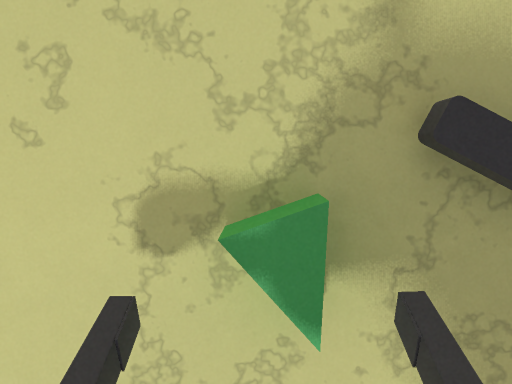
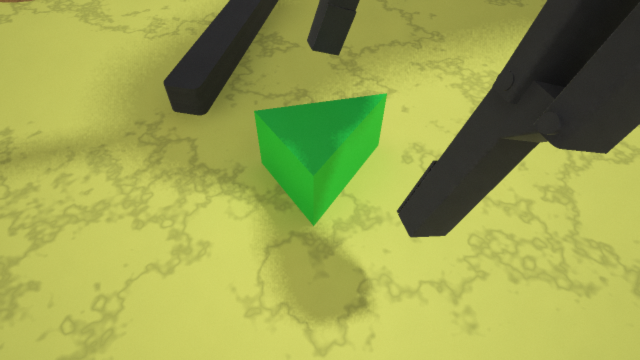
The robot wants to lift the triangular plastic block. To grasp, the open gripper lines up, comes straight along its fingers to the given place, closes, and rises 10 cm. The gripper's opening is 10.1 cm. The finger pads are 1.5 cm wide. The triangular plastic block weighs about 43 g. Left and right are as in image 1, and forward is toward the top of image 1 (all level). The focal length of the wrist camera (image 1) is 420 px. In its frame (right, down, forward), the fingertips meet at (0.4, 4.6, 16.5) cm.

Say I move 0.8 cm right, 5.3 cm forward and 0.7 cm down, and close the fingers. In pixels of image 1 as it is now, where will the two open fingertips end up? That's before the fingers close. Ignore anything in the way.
(160, 175) and (415, 169)

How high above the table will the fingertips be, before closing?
3.5 cm

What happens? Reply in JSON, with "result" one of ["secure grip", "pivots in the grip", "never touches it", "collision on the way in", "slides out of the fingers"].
{"result": "never touches it"}

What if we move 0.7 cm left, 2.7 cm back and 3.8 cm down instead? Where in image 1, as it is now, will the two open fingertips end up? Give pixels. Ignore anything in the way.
(147, 335) and (354, 332)

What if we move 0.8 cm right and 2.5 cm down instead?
(172, 289) and (396, 286)
